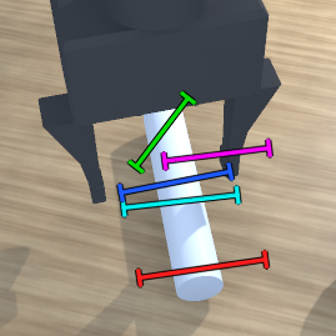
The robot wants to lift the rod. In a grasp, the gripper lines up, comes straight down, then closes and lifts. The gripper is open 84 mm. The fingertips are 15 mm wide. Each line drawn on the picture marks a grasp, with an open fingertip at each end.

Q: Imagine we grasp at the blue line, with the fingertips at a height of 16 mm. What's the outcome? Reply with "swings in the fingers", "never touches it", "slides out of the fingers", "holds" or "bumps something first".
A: holds
